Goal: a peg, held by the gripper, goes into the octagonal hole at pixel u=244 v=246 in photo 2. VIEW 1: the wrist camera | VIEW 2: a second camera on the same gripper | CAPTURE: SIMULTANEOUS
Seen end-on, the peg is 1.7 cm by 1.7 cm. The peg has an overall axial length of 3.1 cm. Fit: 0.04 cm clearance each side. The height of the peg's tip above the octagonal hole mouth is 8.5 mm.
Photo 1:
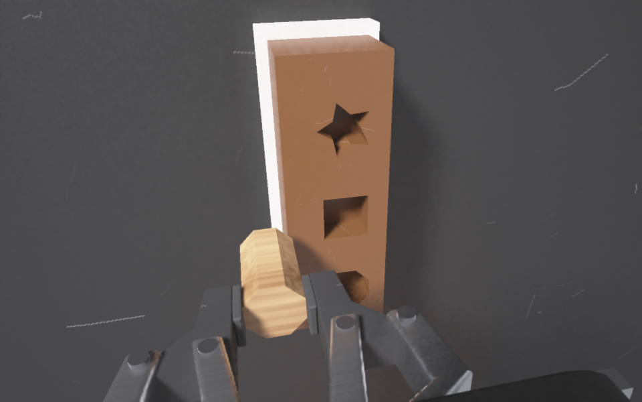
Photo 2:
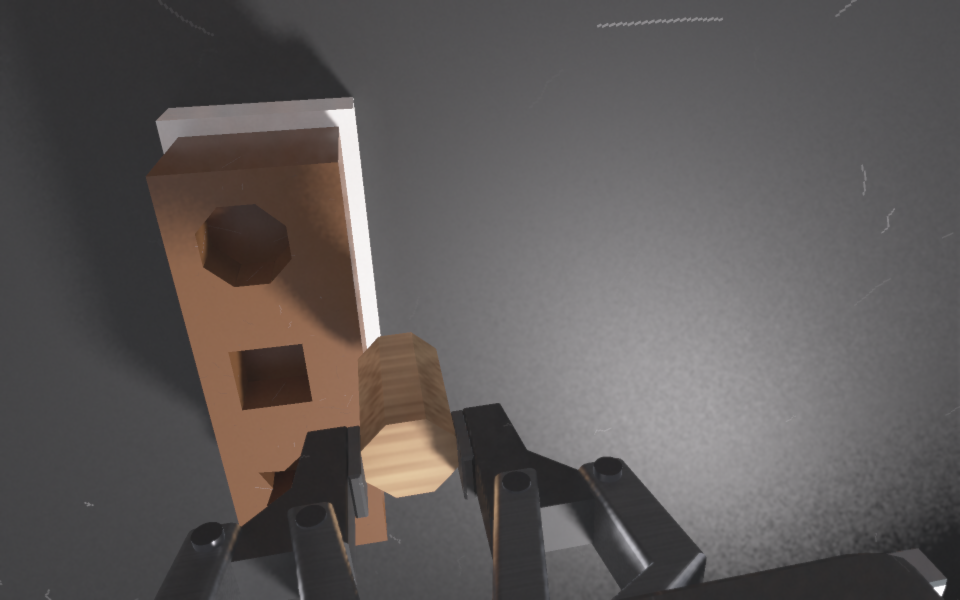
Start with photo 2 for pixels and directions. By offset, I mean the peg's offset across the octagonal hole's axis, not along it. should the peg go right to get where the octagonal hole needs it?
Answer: no
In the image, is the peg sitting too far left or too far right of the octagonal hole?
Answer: Right
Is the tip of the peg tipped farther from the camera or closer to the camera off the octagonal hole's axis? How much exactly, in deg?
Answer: 0°
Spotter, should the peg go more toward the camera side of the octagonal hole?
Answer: Yes
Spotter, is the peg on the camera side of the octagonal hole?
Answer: No
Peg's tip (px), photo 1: (267, 250)
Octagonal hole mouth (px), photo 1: (346, 290)
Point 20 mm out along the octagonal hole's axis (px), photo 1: (359, 326)
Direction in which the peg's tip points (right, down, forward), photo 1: [-0.19, -0.46, 0.87]
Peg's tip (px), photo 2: (399, 367)
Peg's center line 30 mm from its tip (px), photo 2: (410, 457)
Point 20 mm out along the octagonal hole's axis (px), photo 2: (230, 290)
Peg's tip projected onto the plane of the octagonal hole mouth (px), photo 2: (396, 347)
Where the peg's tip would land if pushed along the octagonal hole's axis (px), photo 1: (265, 237)
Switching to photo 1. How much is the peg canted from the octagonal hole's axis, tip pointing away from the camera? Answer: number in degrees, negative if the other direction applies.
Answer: 0
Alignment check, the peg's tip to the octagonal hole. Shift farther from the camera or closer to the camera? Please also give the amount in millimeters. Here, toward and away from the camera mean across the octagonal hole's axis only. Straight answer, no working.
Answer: Farther, 32 mm
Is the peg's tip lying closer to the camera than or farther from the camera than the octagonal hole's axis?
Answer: Closer
